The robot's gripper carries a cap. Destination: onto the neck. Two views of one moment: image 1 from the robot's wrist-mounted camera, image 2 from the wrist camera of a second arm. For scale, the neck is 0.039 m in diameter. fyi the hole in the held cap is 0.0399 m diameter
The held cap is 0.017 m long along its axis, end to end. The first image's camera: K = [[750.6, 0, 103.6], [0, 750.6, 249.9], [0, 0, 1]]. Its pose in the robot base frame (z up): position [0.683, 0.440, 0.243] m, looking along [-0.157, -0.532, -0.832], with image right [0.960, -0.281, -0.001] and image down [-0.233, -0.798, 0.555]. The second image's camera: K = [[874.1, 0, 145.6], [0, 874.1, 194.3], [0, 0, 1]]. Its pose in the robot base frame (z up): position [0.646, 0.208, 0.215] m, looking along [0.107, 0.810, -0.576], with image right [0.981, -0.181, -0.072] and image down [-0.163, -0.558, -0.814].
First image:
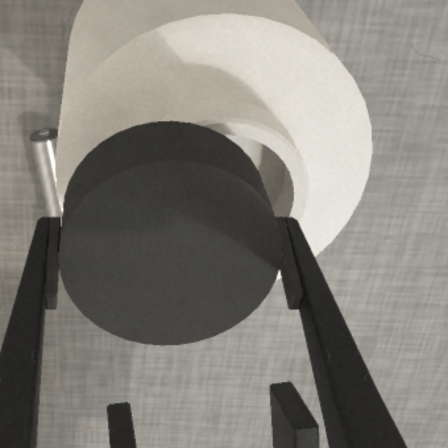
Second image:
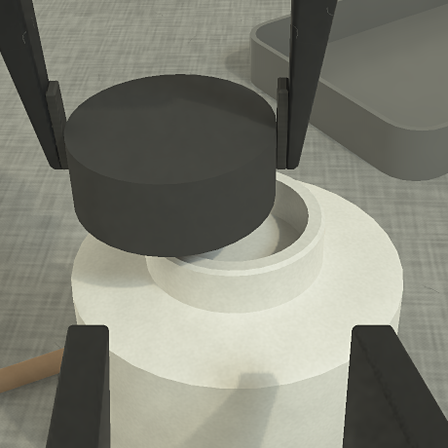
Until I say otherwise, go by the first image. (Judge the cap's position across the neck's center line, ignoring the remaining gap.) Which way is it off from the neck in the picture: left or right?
Left

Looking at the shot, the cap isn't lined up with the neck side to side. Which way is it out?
Left

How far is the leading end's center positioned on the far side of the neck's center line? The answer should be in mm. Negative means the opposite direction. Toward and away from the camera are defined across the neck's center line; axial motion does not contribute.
-2.9

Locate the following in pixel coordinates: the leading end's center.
(164, 214)

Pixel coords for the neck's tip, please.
(219, 202)

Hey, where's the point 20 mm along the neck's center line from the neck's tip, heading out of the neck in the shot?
(232, 254)

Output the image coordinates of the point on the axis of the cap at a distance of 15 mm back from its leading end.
(169, 253)

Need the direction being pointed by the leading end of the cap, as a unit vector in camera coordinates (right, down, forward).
[0.00, -0.55, 0.83]

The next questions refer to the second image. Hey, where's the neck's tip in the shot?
(232, 213)

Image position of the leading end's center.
(174, 194)

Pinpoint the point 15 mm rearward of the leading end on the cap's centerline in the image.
(170, 133)

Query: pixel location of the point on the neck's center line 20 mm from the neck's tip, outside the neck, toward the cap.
(231, 134)

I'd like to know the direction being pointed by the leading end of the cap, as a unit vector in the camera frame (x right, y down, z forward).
[0.07, 0.81, 0.58]

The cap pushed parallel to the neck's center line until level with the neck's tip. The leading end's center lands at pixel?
(175, 213)

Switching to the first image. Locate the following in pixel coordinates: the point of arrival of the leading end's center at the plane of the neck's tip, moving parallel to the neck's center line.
(162, 202)
